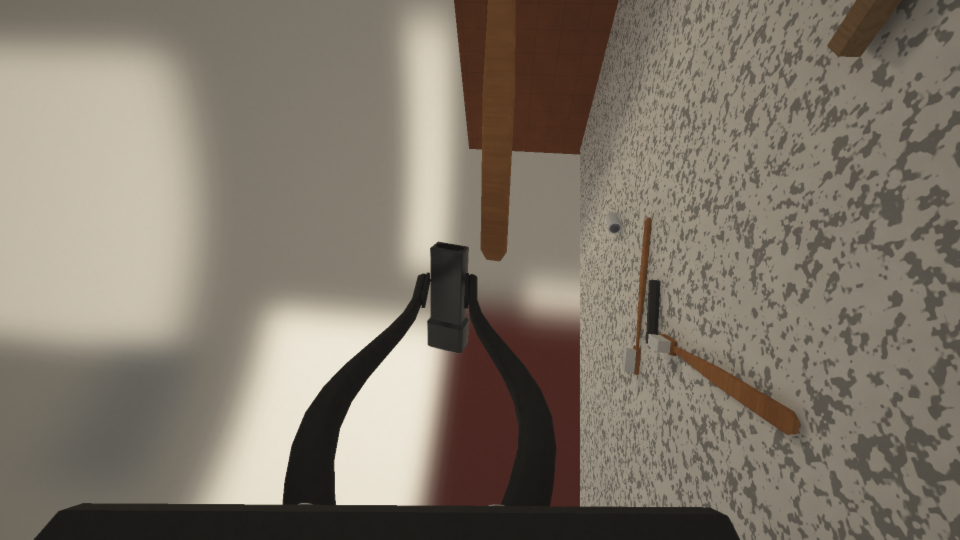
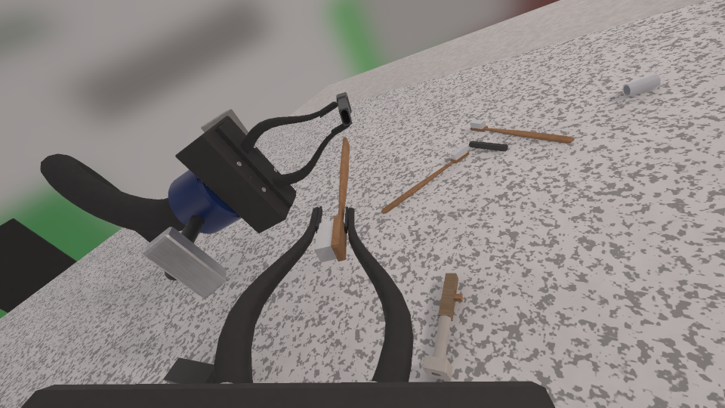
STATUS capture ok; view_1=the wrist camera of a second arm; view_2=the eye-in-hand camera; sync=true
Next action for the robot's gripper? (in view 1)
Swing the held handle's back end 2.4° right and 3.0° farther from the camera, pivoting on its leading end. Move the held handle 18.5 mm left and 11.7 mm farther from the camera. Then push it straight in.
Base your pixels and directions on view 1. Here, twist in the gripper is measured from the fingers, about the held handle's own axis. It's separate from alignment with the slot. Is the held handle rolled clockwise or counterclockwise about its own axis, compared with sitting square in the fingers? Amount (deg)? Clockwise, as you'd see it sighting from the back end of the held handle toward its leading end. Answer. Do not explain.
counterclockwise, 16.9°
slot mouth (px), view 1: (449, 246)
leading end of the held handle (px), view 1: (493, 259)
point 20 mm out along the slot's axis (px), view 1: (450, 201)
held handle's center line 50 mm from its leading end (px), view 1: (497, 129)
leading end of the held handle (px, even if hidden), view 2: (346, 141)
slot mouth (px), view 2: (345, 117)
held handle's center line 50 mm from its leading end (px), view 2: (344, 165)
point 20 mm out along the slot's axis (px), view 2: (346, 124)
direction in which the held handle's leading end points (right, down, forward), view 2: [-0.02, -0.55, 0.84]
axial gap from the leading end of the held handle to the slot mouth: 0.2 mm
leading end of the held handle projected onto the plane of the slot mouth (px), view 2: (346, 141)
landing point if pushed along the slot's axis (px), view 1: (493, 259)
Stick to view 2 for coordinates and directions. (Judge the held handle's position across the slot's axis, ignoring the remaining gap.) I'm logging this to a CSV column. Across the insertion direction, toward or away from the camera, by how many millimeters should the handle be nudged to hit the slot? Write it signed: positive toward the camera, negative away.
21.8
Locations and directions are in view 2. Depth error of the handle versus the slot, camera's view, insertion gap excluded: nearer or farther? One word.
farther
